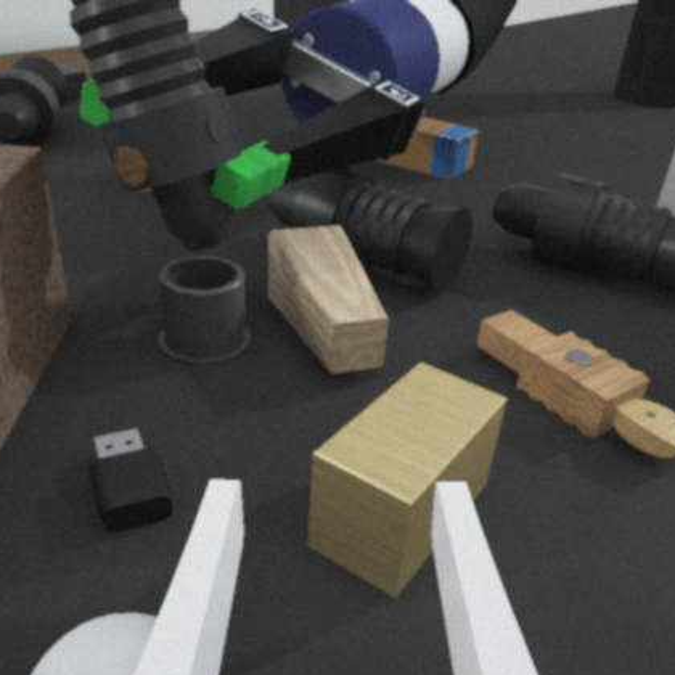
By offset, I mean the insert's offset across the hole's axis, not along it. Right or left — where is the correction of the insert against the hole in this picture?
Left
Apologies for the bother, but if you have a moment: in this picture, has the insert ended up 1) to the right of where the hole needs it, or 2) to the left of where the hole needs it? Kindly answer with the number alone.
1
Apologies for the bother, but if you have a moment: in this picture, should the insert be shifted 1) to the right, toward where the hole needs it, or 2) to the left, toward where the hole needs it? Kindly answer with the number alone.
2
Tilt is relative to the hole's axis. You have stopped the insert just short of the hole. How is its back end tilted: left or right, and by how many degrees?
Left, 17°
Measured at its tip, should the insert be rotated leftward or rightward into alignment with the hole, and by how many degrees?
Leftward, 17°
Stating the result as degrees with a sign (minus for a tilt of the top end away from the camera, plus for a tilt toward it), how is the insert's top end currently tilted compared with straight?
-11°
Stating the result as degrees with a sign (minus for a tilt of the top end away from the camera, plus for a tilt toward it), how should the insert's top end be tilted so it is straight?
+11°
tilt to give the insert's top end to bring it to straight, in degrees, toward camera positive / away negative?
+11°
